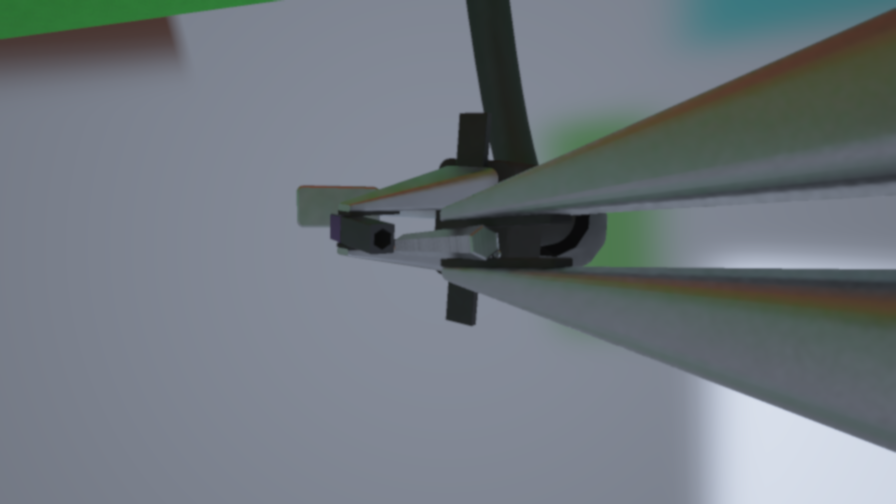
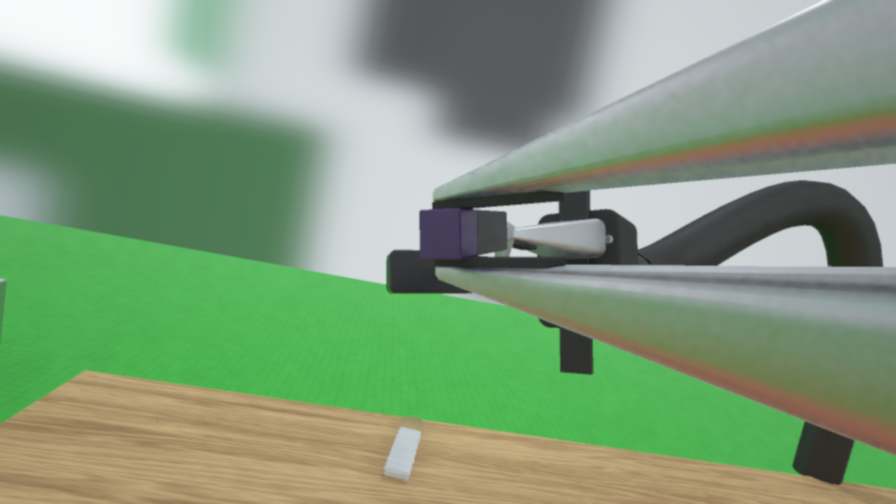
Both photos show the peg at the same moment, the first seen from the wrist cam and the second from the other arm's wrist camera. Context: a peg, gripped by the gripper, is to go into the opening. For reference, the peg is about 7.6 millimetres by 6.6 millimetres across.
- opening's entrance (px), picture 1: [382, 239]
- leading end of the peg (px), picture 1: [404, 244]
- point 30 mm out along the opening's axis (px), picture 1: [424, 252]
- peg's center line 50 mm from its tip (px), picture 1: [448, 243]
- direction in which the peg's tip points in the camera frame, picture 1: [-0.32, 0.00, 0.95]
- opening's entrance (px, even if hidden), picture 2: [490, 230]
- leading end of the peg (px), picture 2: [505, 231]
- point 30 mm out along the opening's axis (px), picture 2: [515, 229]
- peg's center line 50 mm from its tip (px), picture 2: [502, 249]
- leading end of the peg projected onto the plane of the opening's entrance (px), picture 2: [490, 232]
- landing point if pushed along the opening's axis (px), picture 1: [382, 238]
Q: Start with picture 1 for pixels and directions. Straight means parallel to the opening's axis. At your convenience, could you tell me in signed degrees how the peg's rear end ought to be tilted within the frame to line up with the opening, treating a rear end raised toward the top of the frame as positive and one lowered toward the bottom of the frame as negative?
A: -4°
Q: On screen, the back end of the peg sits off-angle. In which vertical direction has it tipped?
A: Up
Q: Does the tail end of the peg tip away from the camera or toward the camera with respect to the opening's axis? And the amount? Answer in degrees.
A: toward, 19°
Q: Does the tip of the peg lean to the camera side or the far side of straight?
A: It leans to the far side, by 19°.
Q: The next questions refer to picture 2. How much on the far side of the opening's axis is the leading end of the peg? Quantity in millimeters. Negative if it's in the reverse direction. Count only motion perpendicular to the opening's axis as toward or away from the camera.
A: -0.1
